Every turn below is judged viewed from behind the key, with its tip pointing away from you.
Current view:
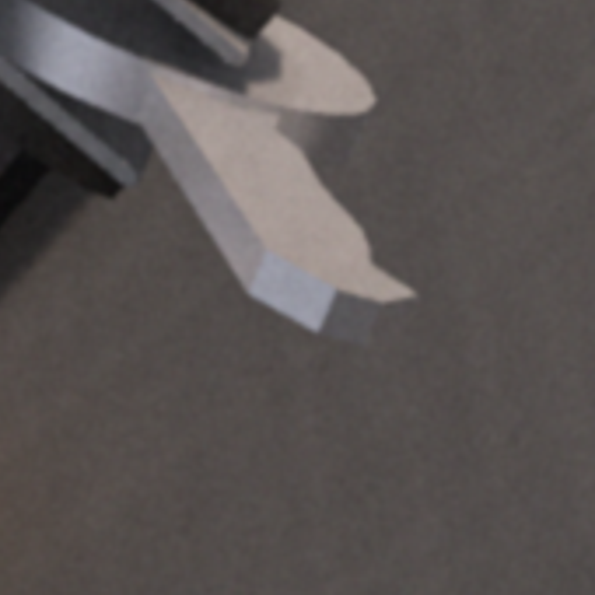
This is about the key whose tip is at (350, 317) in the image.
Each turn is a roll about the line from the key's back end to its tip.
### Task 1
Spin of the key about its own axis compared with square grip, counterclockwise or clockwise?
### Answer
clockwise
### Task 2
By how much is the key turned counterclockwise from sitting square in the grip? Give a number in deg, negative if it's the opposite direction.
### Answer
-19
